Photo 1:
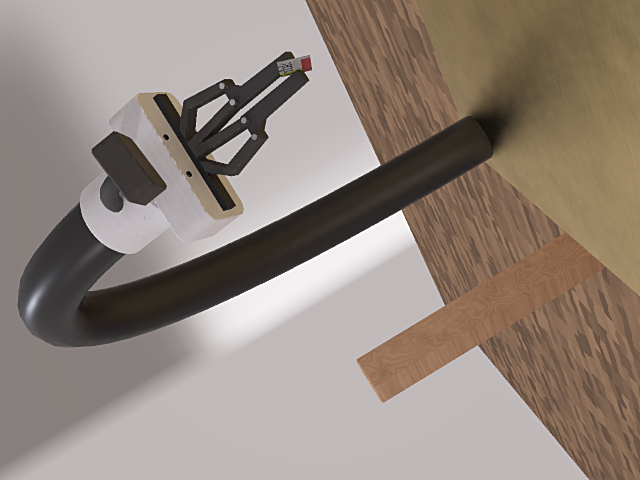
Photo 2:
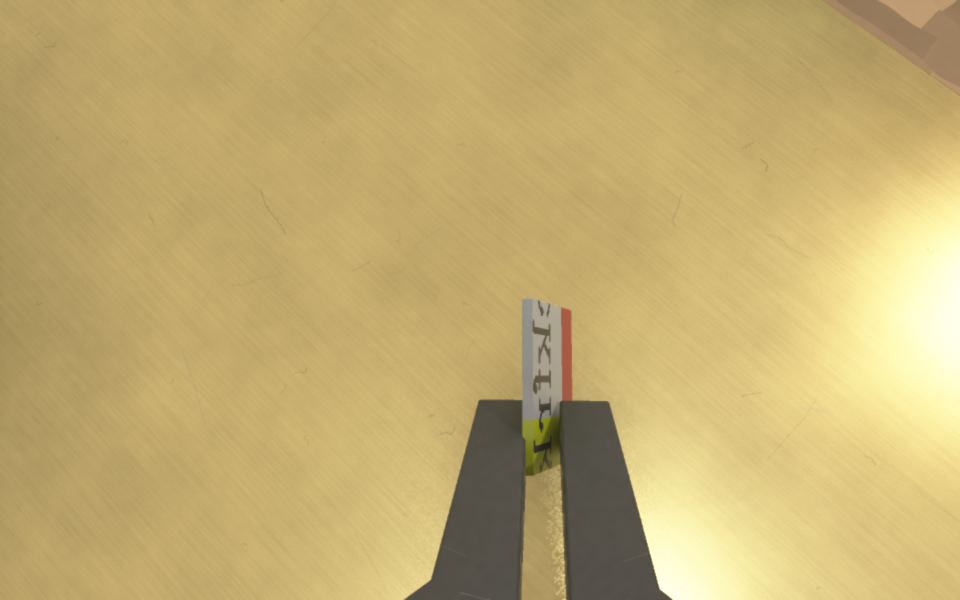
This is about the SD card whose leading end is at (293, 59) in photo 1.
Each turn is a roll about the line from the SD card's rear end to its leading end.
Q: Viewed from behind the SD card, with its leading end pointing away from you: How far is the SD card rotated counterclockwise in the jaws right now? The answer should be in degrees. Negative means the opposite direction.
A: 19.6
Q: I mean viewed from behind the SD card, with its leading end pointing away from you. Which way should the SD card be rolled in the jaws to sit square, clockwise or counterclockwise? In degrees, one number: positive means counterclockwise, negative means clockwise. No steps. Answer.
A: -19.6
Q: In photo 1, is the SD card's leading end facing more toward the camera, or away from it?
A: Toward
